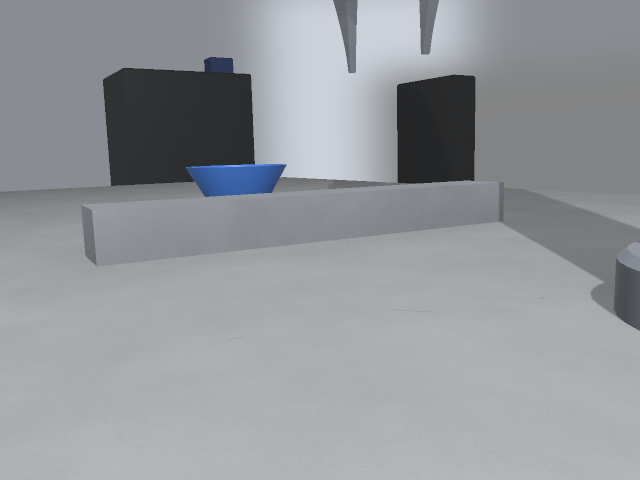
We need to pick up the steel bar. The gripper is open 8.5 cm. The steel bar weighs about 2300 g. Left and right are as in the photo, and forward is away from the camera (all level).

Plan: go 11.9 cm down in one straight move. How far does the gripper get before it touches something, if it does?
About 11.0 cm
